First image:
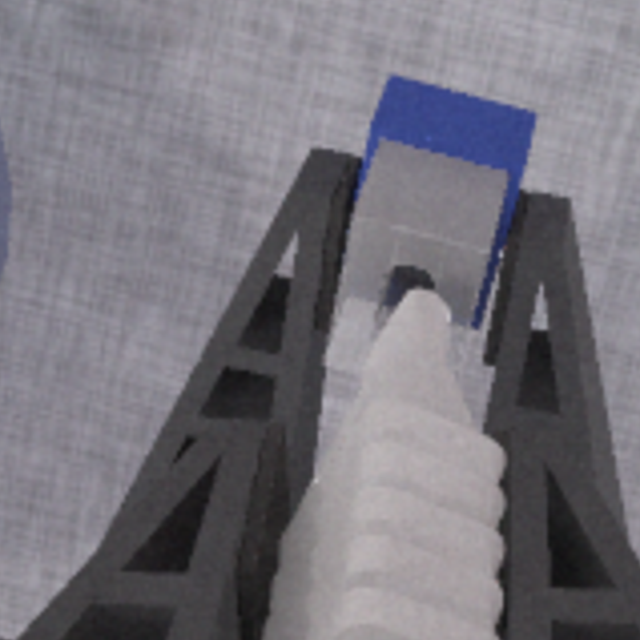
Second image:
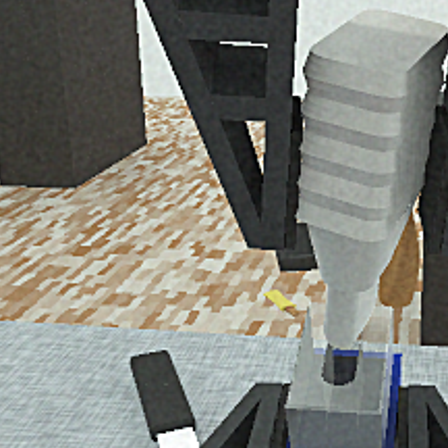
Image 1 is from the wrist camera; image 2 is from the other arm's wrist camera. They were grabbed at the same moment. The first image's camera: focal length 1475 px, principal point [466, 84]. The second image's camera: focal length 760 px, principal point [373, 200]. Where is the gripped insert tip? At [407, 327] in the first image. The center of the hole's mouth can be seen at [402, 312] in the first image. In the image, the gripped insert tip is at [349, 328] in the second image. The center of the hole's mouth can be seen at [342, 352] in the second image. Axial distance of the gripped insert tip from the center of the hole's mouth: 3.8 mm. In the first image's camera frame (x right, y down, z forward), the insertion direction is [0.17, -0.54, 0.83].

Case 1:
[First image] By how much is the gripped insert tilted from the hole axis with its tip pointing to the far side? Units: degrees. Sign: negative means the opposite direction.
+6.3
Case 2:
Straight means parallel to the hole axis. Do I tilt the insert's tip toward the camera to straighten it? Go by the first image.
Yes.
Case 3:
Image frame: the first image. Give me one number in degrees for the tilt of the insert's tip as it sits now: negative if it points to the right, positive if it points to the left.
+6.5°
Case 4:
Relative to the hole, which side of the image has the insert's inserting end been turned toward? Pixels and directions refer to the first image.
Left
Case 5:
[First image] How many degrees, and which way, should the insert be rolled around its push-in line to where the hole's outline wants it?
16.1° counterclockwise.
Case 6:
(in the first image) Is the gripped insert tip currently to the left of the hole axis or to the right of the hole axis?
Right
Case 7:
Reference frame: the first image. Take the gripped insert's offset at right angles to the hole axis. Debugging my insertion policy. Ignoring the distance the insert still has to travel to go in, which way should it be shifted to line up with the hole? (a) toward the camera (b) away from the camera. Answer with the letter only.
b
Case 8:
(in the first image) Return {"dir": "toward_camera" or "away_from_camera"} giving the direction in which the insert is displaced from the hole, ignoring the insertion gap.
{"dir": "toward_camera"}
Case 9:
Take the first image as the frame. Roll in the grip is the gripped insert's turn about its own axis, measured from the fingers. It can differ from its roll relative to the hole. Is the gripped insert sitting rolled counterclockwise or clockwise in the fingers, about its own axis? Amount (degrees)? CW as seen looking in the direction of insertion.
26.8° clockwise
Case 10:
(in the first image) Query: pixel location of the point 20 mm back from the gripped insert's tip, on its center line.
[392, 464]
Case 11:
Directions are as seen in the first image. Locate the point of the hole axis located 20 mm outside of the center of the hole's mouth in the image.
[359, 453]
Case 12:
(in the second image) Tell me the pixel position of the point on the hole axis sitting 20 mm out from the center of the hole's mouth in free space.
[336, 258]
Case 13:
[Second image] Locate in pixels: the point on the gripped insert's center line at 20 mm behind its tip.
[361, 223]
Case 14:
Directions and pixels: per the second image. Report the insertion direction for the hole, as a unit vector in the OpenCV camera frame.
[0.02, 0.80, 0.60]
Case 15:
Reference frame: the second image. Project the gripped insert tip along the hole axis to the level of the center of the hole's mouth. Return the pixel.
[349, 344]
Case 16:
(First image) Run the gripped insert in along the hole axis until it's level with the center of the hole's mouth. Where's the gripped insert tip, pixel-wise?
[414, 302]
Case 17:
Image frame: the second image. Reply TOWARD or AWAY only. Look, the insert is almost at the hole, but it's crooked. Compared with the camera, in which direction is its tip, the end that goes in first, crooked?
TOWARD
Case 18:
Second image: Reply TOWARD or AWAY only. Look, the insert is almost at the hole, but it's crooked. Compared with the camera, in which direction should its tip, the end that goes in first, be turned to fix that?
AWAY
